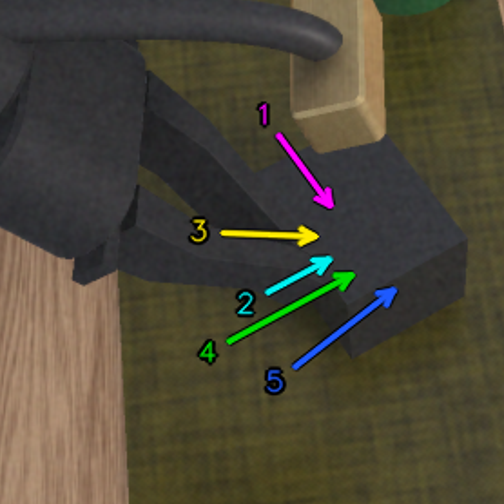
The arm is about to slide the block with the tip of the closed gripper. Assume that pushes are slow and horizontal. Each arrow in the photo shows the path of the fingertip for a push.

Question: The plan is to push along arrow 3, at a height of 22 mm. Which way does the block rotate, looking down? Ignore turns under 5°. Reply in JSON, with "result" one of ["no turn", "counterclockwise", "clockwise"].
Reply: {"result": "clockwise"}
